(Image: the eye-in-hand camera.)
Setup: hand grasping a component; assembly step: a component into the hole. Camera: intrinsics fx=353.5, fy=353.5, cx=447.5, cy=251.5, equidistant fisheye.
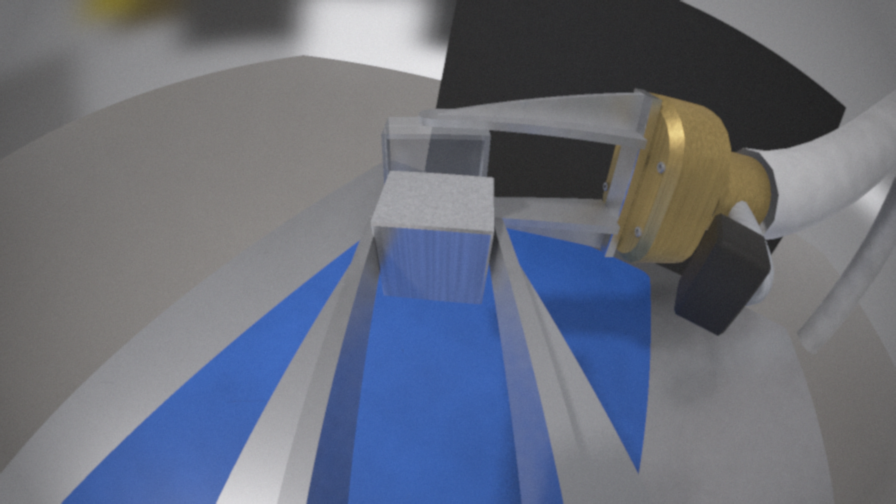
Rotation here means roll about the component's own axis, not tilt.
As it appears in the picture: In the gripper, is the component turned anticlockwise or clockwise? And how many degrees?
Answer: 0 degrees

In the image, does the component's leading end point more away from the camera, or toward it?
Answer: Away

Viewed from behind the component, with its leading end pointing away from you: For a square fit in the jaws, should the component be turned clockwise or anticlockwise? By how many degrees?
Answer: 0 degrees
